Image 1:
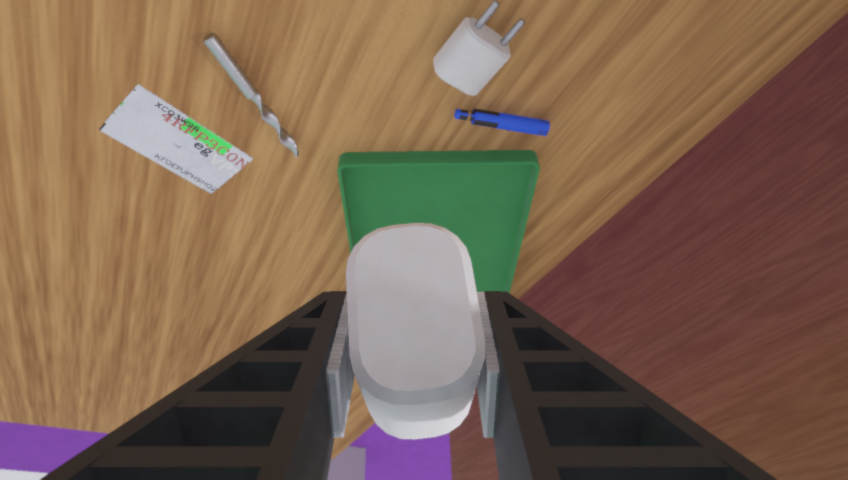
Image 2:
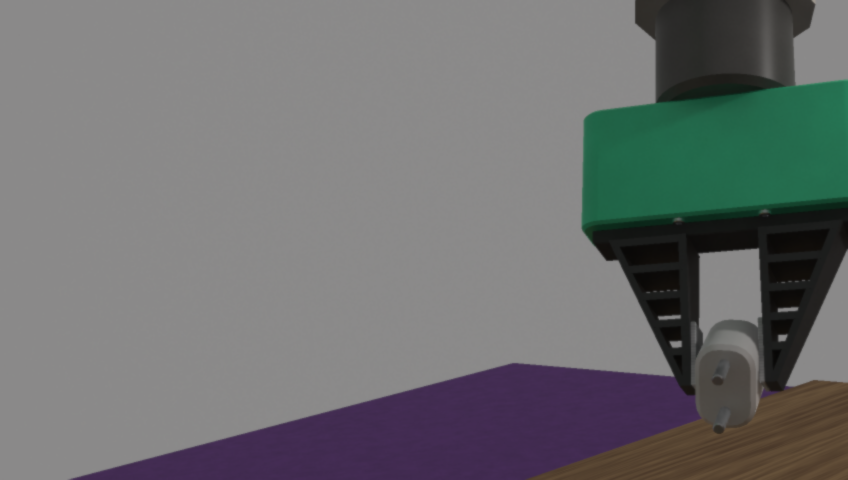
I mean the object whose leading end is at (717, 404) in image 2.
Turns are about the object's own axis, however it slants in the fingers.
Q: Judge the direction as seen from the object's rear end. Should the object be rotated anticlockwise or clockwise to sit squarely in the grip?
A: Clockwise
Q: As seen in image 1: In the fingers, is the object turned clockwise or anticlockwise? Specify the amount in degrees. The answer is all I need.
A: Anticlockwise, 6°
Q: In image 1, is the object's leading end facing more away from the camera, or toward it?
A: Away
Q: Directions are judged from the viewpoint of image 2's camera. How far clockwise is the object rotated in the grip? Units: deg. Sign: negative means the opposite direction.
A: 6
